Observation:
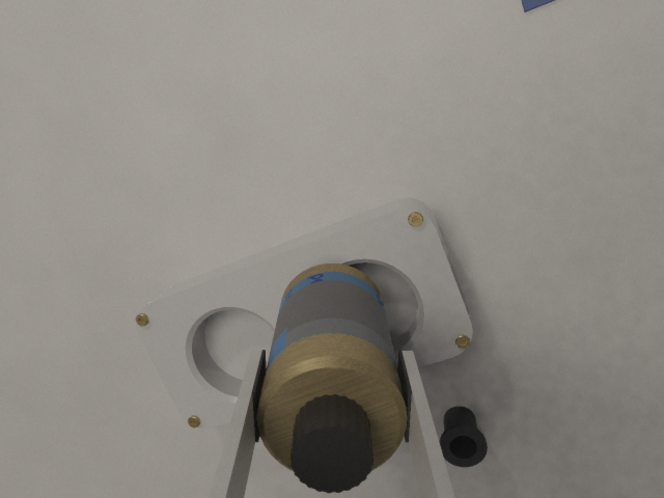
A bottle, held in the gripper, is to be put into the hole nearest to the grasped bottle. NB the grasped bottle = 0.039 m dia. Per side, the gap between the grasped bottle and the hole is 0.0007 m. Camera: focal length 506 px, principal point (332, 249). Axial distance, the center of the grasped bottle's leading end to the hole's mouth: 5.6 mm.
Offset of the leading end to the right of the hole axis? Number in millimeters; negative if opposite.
-13.0
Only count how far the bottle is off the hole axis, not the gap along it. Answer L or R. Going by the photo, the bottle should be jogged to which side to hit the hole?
R
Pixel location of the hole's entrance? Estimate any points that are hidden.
(366, 313)
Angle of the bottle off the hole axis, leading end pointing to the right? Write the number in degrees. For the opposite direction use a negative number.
-10
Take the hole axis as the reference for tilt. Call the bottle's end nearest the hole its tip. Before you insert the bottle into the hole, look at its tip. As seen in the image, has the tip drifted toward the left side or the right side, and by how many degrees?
The left side, 10 degrees
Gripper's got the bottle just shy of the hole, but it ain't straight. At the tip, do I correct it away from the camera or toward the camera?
Away
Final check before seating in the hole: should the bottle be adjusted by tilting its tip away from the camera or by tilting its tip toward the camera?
It should be adjusted by tilting its tip 2° away from the camera.
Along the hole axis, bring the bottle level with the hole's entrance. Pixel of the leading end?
(334, 303)
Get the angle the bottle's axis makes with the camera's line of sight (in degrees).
26
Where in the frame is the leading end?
(331, 309)
